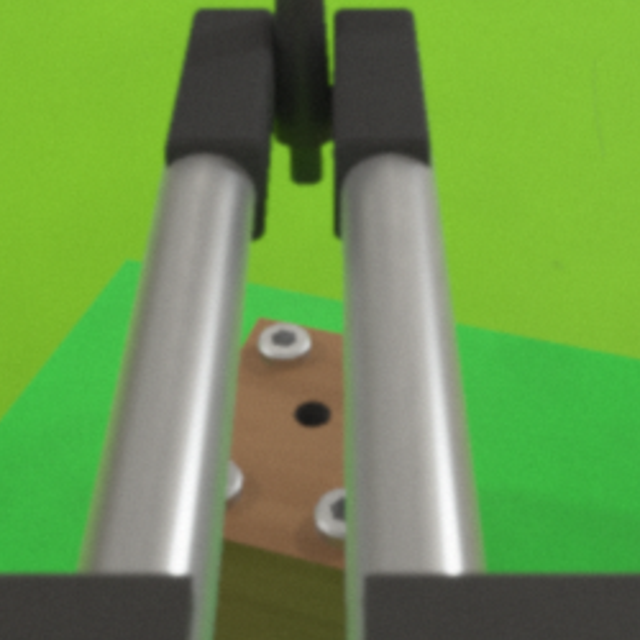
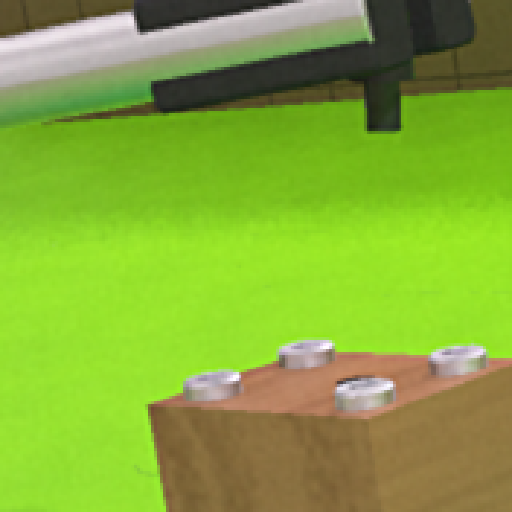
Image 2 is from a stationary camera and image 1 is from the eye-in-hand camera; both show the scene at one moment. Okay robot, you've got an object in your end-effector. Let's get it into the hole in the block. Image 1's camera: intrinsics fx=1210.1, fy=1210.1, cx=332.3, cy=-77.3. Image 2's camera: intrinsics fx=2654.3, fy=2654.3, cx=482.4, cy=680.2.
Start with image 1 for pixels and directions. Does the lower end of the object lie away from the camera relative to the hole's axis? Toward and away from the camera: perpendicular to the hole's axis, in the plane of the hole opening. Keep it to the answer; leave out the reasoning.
yes
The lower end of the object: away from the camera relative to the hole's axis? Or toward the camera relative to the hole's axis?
away
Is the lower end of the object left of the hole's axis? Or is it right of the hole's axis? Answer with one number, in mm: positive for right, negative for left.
0
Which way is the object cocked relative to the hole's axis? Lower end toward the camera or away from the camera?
toward
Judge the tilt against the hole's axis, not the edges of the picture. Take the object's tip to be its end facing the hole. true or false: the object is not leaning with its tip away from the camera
true
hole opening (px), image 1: (312, 414)
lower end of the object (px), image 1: (306, 178)
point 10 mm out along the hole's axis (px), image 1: (312, 345)
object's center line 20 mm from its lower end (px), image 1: (300, 17)
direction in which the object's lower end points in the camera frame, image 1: [0.03, 0.97, 0.24]
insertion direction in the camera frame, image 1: [0.00, 0.94, 0.34]
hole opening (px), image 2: (355, 381)
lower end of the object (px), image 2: (383, 130)
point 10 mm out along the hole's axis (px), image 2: (342, 294)
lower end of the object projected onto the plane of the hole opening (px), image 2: (419, 377)
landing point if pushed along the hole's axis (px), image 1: (308, 369)
